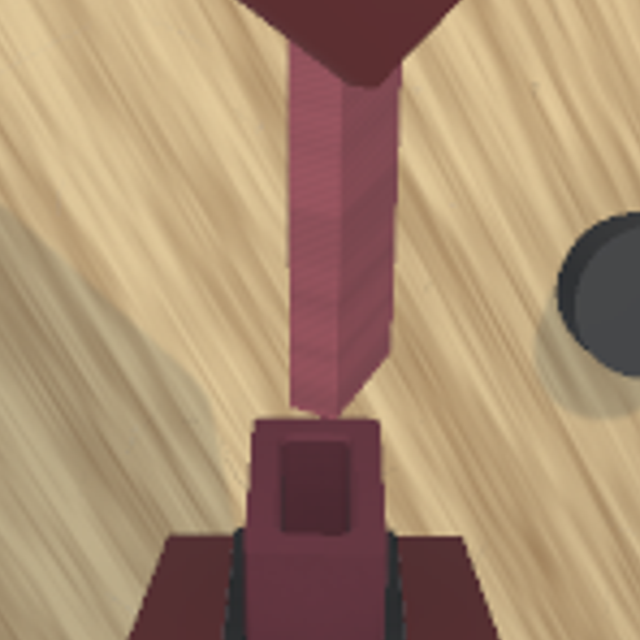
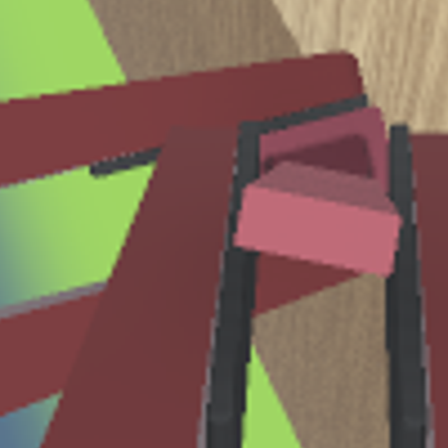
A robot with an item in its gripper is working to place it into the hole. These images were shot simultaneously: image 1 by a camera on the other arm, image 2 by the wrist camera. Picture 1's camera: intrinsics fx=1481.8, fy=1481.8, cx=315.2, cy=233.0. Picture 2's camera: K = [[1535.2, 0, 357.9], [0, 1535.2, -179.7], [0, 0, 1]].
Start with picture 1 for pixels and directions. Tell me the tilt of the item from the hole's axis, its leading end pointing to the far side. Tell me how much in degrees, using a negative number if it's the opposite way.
0.0
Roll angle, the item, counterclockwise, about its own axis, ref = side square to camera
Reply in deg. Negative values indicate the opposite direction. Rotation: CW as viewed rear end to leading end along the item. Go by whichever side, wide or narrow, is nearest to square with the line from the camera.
-24.3
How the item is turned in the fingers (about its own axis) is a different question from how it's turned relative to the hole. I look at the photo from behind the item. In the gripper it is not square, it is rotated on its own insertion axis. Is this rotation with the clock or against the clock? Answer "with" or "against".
with
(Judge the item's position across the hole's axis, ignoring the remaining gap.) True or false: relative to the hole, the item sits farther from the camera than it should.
True
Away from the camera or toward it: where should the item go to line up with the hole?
Toward it
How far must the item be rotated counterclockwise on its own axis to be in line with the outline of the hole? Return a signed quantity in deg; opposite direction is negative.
+25.4
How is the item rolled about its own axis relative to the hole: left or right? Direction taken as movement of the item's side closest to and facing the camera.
Left
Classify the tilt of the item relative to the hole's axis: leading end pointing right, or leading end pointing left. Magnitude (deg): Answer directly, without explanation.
0.0 degrees
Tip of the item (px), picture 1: [341, 377]
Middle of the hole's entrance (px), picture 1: [316, 481]
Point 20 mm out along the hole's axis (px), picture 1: [318, 213]
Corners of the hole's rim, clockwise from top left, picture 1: [283, 436], [349, 436], [351, 531], [279, 530]
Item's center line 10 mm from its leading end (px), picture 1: [344, 240]
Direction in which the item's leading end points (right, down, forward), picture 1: [-0.01, 0.88, 0.48]
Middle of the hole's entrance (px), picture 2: [317, 170]
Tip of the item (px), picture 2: [327, 189]
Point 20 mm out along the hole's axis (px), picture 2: [313, 178]
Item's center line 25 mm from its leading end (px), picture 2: [324, 204]
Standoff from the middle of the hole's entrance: 8 mm
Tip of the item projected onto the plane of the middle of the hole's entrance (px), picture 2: [328, 185]
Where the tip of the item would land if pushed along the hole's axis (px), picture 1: [339, 475]
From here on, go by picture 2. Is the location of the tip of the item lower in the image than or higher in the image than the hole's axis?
Lower
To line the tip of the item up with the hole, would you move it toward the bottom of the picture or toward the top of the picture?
Up
